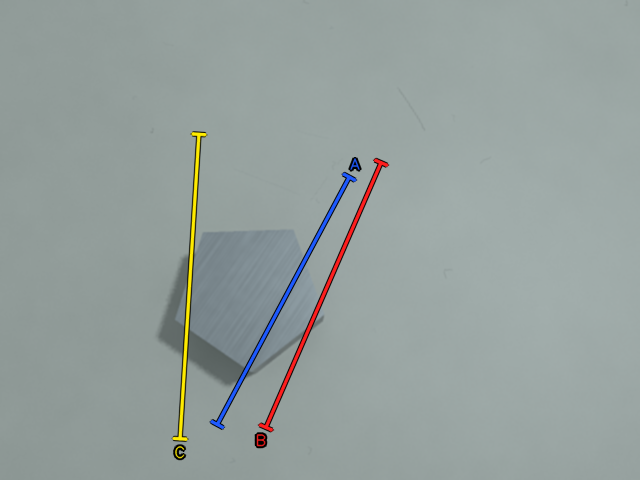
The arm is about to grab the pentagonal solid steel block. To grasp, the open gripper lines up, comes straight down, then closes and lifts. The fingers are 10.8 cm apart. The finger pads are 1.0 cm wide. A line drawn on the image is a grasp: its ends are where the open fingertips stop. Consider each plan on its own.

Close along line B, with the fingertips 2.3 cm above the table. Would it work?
No

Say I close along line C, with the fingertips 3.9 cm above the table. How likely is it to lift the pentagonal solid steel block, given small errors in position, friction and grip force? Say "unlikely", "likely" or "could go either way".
unlikely

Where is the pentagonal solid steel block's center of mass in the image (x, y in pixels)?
(252, 297)
